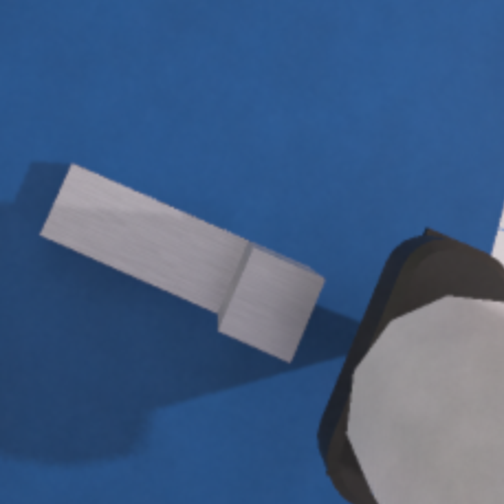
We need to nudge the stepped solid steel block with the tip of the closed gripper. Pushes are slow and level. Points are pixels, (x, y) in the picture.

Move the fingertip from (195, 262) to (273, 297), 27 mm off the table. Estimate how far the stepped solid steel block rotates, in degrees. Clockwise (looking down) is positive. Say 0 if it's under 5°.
0
